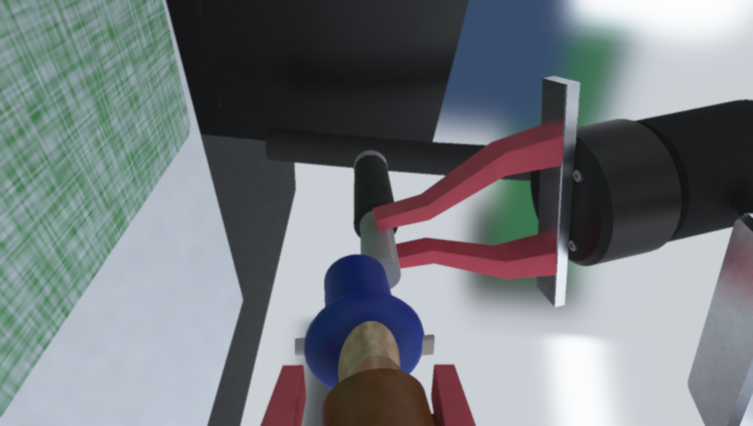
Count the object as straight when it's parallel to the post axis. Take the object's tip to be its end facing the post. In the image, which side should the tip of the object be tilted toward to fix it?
Right

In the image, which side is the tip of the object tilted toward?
Left

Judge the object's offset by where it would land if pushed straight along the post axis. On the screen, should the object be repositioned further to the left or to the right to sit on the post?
It should be repositioned further to the right.
